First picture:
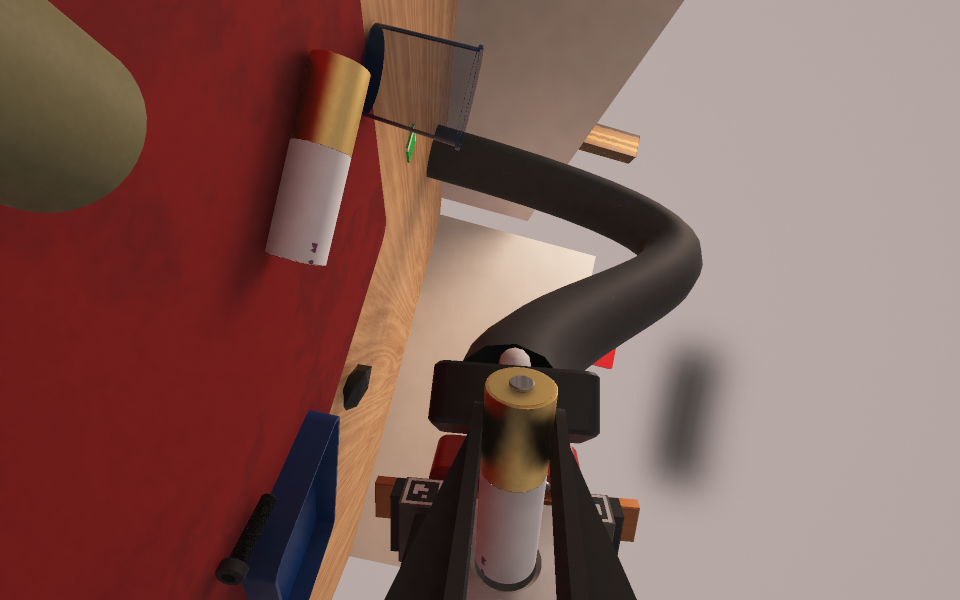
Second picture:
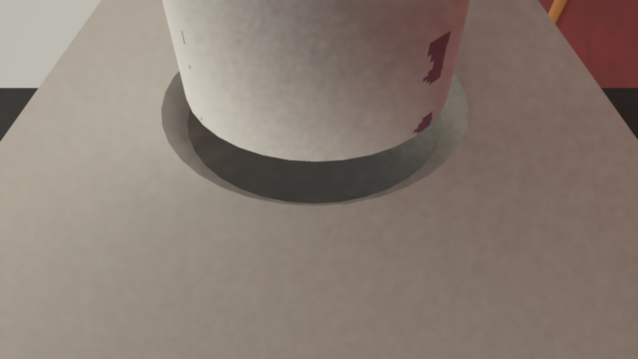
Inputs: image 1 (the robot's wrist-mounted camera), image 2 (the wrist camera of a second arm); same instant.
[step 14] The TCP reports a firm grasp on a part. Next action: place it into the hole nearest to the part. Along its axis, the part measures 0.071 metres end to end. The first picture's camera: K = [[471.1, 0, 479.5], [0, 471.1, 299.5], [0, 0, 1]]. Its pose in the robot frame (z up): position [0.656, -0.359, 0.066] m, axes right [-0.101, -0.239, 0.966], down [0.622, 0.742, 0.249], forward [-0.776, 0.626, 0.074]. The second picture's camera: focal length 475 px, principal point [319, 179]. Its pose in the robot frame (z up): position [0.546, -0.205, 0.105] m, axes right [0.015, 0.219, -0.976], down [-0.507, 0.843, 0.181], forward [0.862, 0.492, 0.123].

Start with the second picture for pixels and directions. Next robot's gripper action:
It's lined up and straight, so guide it straight in.
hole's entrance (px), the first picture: [505, 558]
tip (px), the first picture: [505, 555]
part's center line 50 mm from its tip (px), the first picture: [516, 441]
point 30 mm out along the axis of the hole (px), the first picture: [511, 493]
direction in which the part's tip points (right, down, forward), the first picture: [-0.04, 0.92, 0.40]
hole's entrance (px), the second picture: [315, 92]
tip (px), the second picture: [317, 76]
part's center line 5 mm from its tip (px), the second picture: [316, 18]
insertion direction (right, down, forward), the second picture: [0.00, 0.70, 0.72]
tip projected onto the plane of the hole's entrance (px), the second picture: [317, 91]
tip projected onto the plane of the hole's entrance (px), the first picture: [505, 558]
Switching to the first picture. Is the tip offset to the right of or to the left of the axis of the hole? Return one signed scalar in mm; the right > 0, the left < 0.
0
